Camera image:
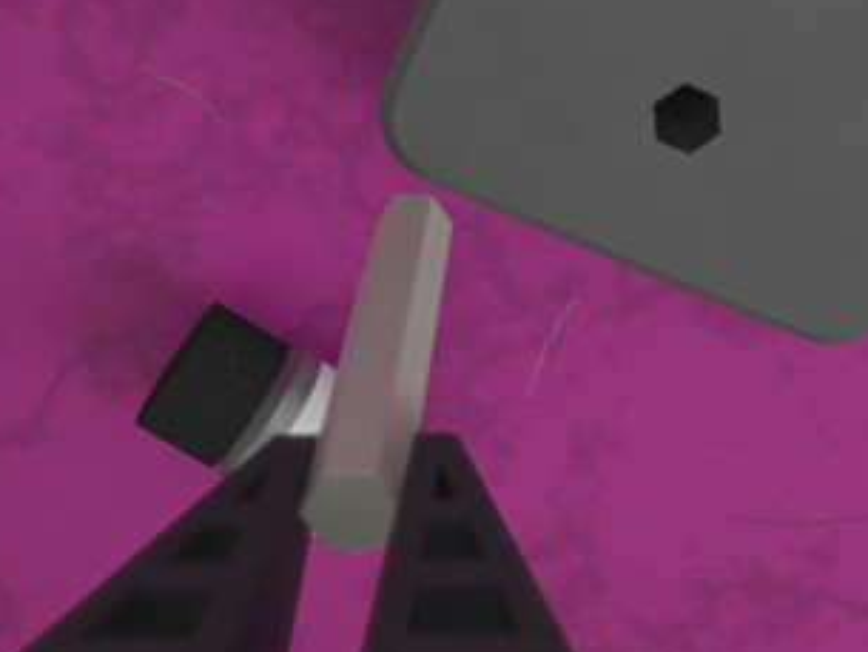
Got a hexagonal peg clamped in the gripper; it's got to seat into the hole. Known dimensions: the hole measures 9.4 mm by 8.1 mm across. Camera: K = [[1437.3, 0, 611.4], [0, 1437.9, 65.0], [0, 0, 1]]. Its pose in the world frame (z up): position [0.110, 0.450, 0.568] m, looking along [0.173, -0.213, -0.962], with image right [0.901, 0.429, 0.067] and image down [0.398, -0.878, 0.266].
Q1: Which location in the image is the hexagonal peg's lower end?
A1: (414, 224)

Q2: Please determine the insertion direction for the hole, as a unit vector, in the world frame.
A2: [0.00, 0.00, -1.00]

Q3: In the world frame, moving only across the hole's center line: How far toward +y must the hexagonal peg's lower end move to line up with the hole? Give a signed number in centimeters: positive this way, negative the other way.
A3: 2.22

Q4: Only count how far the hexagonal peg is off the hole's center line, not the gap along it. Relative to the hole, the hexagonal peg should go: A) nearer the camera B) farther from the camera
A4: A

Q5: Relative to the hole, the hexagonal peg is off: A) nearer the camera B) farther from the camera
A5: B

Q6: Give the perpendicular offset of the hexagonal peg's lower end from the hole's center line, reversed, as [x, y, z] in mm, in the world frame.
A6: [26.0, 22.2, 0.0]

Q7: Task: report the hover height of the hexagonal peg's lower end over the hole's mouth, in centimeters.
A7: 1.03 cm

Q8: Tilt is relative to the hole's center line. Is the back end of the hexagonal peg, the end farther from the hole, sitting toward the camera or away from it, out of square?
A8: Away from it

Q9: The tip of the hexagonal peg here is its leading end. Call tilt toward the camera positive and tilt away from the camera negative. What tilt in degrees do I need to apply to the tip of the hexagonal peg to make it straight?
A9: -4°

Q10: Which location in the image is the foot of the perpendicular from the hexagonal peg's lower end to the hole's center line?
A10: (697, 145)

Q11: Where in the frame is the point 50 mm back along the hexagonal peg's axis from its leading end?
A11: (356, 488)

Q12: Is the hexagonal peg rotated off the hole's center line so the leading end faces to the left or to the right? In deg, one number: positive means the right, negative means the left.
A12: 2

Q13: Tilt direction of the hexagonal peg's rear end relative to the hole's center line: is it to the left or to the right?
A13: left

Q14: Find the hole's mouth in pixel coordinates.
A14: (687, 118)

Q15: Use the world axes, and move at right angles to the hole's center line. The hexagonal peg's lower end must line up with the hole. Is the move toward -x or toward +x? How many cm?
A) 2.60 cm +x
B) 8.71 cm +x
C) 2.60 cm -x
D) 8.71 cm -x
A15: A

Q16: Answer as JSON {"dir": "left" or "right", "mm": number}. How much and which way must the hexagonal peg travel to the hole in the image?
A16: {"dir": "right", "mm": 33.6}

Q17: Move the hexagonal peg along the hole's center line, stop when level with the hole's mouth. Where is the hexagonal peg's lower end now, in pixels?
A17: (419, 193)

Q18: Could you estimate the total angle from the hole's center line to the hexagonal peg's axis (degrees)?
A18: 5°
